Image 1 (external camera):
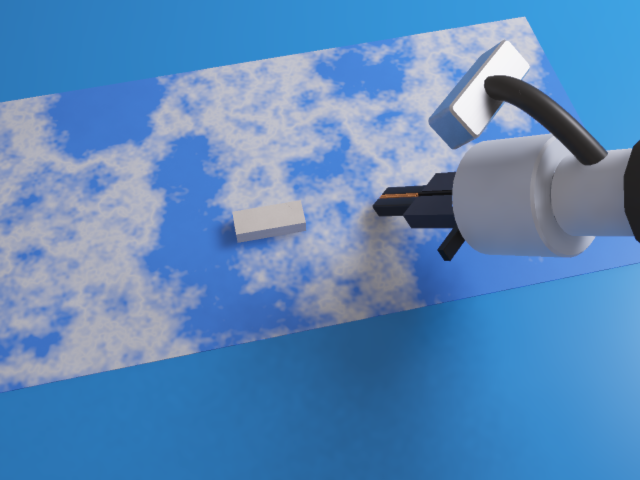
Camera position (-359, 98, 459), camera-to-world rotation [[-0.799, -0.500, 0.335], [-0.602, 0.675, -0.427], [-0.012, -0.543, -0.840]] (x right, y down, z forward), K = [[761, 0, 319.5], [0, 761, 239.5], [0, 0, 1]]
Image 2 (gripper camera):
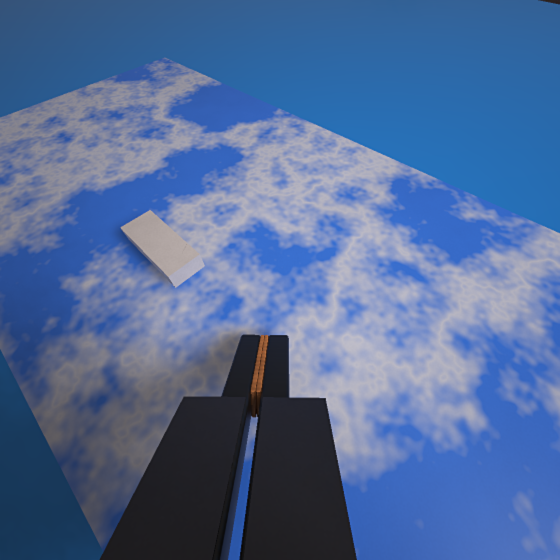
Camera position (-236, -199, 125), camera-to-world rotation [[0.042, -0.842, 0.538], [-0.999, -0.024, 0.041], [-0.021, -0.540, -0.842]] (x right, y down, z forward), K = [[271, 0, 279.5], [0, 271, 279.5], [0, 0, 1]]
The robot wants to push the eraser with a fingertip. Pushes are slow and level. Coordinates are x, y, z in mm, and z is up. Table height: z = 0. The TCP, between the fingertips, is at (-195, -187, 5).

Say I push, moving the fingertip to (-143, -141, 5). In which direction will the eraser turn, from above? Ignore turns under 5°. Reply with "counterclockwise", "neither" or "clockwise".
counterclockwise
